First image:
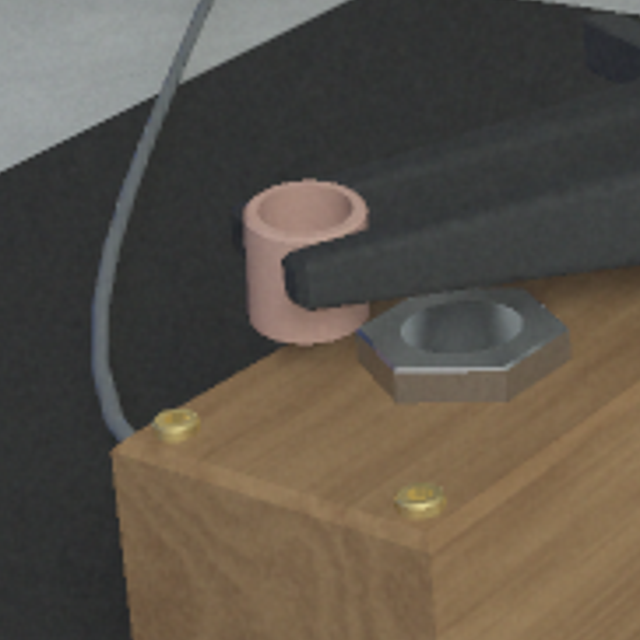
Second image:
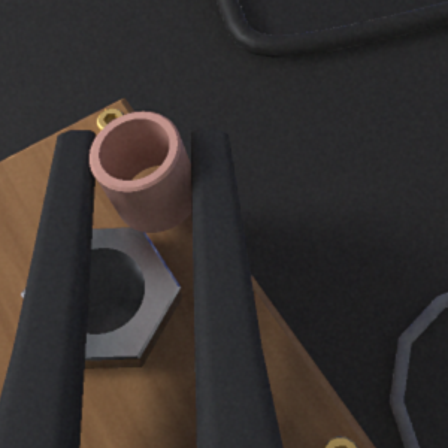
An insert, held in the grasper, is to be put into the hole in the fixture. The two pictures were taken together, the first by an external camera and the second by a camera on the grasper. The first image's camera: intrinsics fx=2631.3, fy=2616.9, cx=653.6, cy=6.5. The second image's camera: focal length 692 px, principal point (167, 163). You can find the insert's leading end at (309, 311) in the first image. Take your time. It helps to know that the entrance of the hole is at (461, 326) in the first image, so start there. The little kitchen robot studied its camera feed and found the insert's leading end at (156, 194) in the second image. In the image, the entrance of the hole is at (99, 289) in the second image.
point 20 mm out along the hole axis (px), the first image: (451, 176)
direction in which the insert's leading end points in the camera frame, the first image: [-0.02, 0.90, 0.43]
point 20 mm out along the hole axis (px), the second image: (74, 235)
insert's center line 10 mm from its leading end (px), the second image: (141, 164)
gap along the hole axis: 2 mm
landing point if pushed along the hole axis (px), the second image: (158, 200)
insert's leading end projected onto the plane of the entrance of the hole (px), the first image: (310, 327)
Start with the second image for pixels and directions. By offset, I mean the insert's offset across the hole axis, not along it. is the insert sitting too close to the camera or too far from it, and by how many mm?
too far from the camera, 13 mm
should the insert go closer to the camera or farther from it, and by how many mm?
closer to the camera, 13 mm
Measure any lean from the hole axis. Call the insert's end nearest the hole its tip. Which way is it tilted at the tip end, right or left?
right
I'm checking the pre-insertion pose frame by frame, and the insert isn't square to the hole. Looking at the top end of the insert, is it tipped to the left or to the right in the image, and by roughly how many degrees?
To the left, about 8°
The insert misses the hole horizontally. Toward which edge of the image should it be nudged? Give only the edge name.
left
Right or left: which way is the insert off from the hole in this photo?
It's off to the right.
